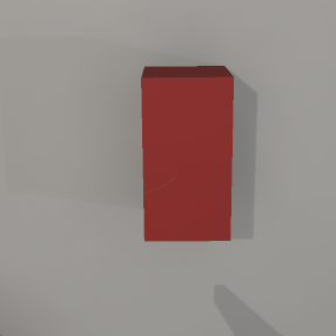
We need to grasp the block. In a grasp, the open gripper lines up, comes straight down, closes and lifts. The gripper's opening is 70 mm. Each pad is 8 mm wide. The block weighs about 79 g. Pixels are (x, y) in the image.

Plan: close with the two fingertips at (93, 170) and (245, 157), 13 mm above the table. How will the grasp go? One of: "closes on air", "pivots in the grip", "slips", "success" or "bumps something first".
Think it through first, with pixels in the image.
Way in: clear.
The fingers overlap it by 20 mm from their tips.
Width at the pads: 38 mm
Once gripped, the pads press on it about 5° from head-on.
Weight: about 79 g
Center of mass: (185, 150), 7 mm horizontally from the middle of where it's gripped
The pads can hold that.
Answer: success
